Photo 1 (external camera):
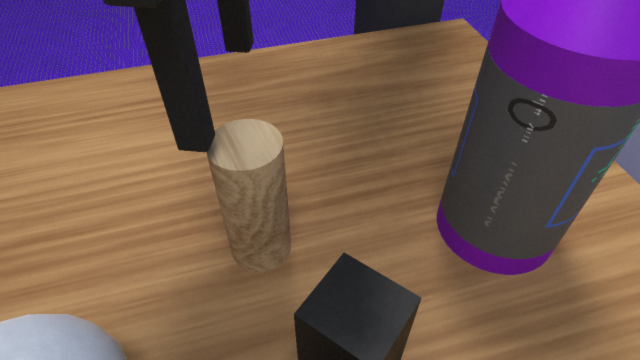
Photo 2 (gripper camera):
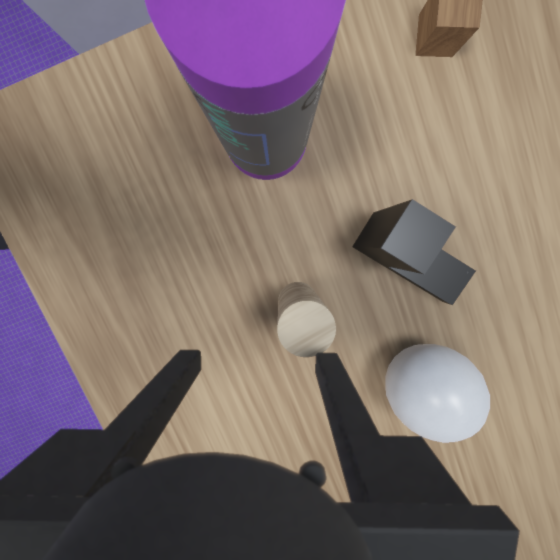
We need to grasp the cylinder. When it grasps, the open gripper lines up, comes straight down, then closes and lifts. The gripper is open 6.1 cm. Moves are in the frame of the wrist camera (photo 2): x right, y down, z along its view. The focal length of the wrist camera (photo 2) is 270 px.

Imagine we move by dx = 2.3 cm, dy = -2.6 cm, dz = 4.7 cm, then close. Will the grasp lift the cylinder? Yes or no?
Yes

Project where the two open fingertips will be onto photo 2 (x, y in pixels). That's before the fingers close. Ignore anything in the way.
[253, 303] and [339, 305]
